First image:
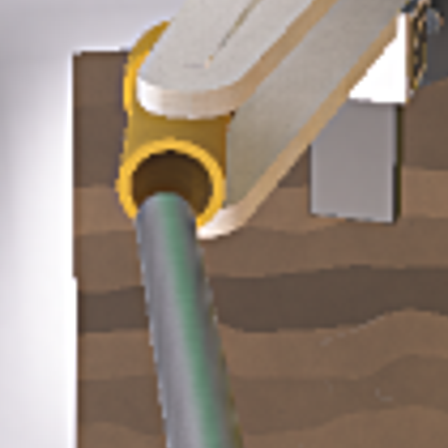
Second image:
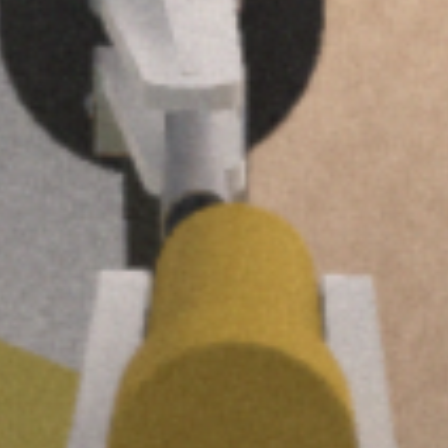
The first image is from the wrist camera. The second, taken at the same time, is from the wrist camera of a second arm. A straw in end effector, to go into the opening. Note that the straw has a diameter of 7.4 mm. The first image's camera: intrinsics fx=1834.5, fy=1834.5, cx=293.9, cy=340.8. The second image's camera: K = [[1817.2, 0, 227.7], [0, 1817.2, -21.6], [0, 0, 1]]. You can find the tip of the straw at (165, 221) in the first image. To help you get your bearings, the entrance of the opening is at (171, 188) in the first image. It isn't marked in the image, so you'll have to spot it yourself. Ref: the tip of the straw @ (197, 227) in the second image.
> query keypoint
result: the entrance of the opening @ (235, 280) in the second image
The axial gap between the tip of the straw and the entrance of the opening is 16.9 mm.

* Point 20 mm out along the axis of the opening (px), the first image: (163, 260)
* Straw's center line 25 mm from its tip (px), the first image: (182, 315)
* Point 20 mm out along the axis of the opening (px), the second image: (237, 217)
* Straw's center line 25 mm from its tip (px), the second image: (195, 191)
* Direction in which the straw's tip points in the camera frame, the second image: [0.03, 0.02, -1.00]
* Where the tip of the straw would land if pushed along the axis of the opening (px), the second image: (192, 281)
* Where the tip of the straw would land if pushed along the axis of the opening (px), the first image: (171, 162)
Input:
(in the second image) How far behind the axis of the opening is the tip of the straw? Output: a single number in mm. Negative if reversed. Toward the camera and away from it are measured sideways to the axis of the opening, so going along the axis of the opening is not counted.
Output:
0.3
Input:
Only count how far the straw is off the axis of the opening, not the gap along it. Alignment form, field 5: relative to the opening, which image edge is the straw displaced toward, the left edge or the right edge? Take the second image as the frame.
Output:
Left edge
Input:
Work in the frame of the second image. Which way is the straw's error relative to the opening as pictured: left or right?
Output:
Left
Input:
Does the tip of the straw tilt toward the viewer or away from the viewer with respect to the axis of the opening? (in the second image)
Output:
Toward
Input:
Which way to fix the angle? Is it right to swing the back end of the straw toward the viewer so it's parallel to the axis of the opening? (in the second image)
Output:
Yes
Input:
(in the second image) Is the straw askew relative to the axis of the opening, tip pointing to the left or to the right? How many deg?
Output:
2° right
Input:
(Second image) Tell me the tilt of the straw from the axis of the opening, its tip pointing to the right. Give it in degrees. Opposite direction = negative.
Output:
2
